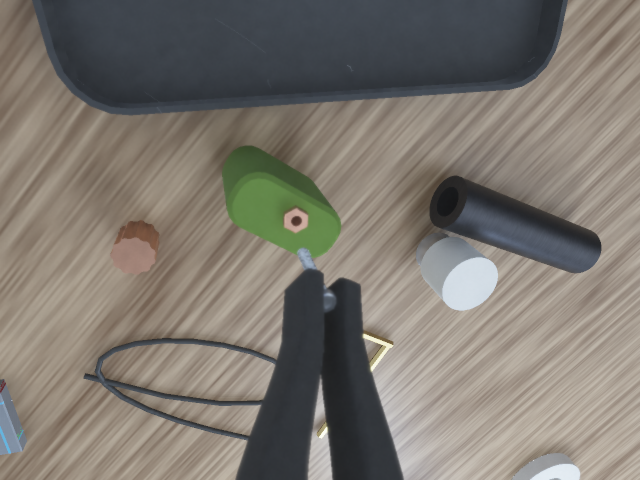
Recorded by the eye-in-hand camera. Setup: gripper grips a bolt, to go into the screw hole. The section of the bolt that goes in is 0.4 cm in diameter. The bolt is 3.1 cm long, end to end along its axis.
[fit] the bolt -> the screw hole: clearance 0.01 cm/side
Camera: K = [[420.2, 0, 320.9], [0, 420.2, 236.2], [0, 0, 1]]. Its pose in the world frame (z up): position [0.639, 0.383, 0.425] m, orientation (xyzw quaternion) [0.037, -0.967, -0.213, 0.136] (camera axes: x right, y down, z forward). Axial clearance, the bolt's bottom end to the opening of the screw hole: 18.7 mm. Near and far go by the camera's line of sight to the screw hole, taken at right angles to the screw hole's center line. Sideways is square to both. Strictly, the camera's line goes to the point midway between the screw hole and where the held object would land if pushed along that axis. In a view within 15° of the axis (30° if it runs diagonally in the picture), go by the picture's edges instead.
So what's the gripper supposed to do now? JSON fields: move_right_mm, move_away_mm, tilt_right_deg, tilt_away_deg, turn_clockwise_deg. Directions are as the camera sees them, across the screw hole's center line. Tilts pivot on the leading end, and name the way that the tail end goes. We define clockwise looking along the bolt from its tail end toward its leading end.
{"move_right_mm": 2.8, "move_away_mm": -2.7, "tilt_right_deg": 0, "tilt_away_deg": 0, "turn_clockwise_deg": 0}
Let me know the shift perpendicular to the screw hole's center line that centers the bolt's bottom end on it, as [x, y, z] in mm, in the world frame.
[-1.2, -3.7, 0.0]
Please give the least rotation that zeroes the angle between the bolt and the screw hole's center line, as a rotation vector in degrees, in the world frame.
[0, 0, 0]
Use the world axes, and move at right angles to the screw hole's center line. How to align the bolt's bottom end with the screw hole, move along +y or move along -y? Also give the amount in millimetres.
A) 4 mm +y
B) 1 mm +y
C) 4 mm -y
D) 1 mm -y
C
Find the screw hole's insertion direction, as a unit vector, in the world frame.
[0.00, 0.00, -1.00]
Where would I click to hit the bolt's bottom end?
[302, 252]
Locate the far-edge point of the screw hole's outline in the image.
[298, 225]
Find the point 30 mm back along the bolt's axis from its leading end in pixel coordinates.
[325, 301]
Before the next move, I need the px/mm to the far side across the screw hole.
2.4
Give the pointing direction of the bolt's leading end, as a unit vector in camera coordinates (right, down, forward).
[-0.25, -0.42, 0.87]
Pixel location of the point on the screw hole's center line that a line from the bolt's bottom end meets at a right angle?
[307, 242]
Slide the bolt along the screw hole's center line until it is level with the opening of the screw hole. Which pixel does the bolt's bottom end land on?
[292, 230]
